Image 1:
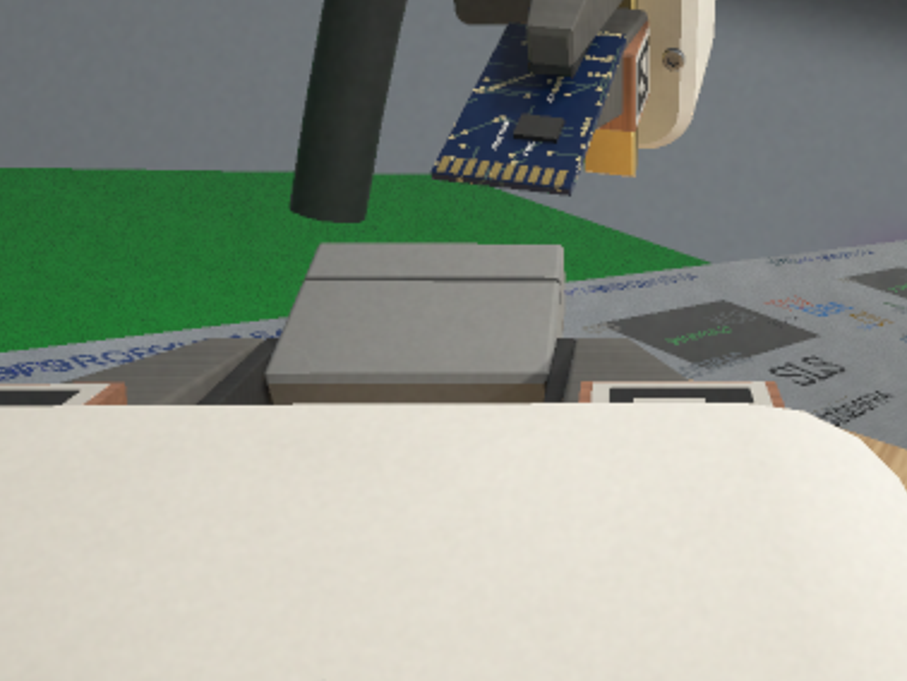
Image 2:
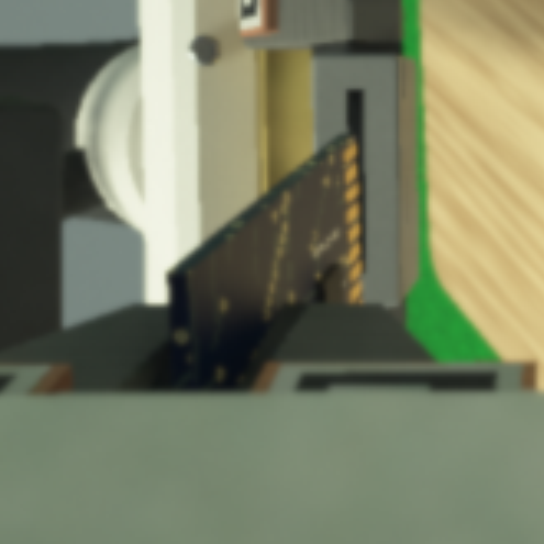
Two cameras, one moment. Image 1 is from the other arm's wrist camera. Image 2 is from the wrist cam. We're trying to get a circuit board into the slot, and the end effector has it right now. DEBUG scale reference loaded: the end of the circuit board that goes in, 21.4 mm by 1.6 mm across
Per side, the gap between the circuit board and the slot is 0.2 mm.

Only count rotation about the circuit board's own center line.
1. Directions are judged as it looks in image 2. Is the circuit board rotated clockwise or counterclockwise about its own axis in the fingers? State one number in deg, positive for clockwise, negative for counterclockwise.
-1
